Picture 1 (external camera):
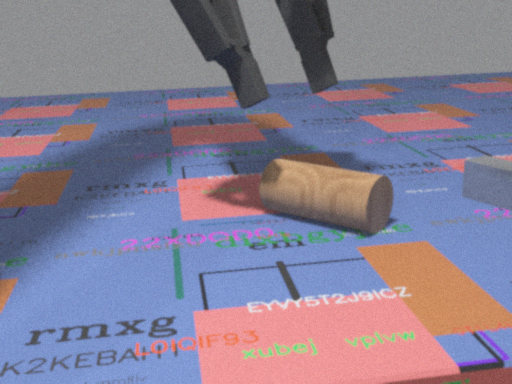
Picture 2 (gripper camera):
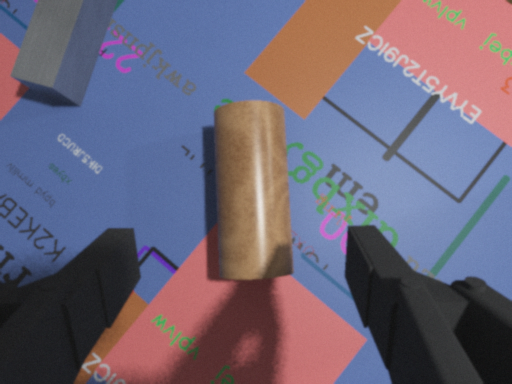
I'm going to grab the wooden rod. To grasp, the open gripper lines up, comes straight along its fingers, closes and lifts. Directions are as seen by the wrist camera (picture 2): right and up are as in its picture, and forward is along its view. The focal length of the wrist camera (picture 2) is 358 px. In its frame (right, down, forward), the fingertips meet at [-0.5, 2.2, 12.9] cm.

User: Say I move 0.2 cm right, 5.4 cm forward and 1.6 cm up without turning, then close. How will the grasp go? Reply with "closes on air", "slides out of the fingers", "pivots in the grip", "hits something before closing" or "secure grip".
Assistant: slides out of the fingers

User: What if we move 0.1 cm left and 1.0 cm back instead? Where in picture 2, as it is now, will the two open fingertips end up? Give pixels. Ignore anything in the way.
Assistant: [124, 258] and [350, 256]

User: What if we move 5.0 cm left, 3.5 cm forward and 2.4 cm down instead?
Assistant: [55, 292] and [216, 291]
